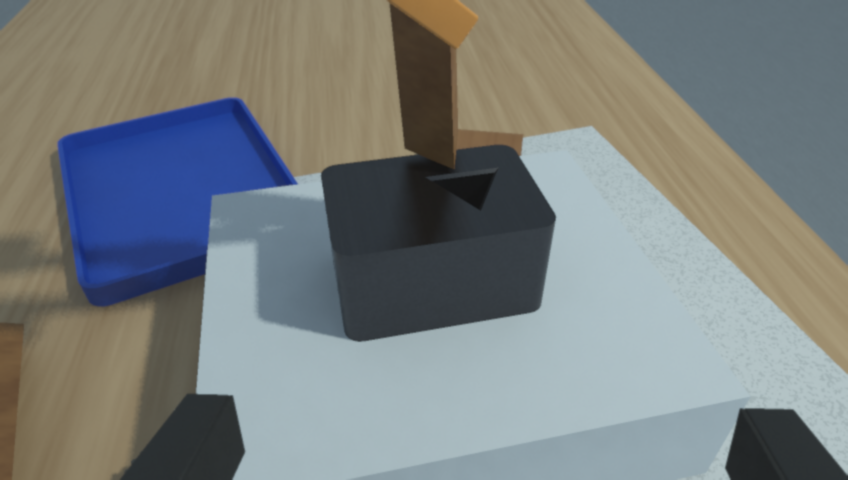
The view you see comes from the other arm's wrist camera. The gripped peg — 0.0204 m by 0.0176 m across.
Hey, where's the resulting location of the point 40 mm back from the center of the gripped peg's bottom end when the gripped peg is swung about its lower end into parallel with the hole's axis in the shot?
(439, 32)
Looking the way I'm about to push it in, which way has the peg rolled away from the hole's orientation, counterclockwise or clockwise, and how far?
Counterclockwise, 12°.
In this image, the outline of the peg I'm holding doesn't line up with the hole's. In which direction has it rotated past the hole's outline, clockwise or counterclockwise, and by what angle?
Counterclockwise, 12°.
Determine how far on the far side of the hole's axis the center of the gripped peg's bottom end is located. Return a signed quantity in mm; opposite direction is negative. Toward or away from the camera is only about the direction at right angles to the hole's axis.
15.9
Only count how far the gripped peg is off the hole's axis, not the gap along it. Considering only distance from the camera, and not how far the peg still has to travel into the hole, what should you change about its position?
Move it closer to the camera
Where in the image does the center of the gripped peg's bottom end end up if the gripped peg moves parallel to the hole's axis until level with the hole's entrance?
(438, 157)
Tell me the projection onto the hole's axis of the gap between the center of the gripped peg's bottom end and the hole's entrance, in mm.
3.0 mm
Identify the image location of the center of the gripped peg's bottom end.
(438, 149)
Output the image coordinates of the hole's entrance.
(468, 184)
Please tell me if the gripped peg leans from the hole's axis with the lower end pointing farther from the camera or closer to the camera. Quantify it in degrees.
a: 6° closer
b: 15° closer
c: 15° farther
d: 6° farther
d
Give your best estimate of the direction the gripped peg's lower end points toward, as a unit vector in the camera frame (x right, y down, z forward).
[0.06, 0.67, 0.74]
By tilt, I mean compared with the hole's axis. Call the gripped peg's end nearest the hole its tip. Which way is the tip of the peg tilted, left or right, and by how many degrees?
Right, 3 degrees
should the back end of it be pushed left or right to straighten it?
right
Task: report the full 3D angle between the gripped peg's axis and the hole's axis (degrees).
7°
